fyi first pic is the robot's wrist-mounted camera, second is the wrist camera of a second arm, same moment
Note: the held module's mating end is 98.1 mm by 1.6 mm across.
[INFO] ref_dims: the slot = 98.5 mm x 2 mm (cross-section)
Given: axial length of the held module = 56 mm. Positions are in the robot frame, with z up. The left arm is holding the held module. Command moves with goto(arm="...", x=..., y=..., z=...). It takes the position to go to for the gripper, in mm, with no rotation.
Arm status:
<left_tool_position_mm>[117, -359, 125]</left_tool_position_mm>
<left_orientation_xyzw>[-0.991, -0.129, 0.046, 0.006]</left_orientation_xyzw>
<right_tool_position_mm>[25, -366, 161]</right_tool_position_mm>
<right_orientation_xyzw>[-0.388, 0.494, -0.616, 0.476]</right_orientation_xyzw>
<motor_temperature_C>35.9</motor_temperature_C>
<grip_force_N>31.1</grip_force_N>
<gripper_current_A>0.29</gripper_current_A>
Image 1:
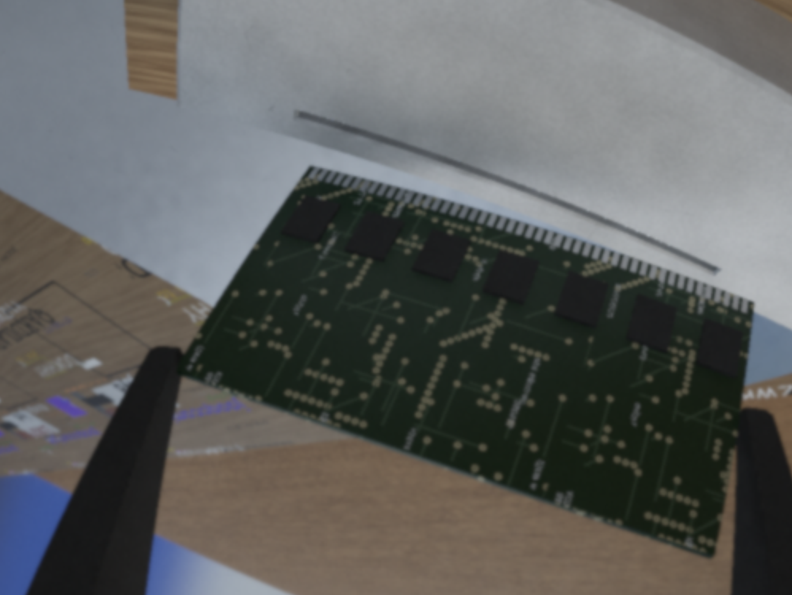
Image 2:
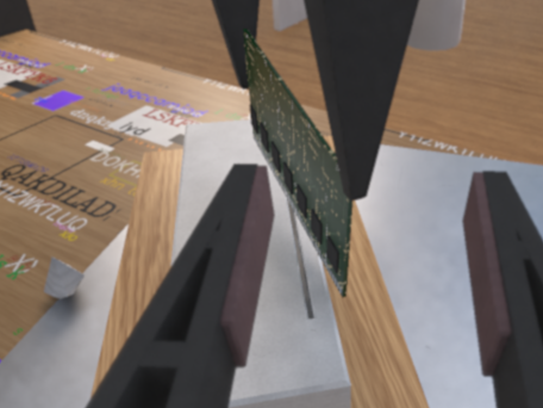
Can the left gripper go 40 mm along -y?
goto(arm="left", x=117, y=-399, z=125)
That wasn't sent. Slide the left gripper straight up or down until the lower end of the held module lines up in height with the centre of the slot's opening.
goto(arm="left", x=117, y=-359, z=116)
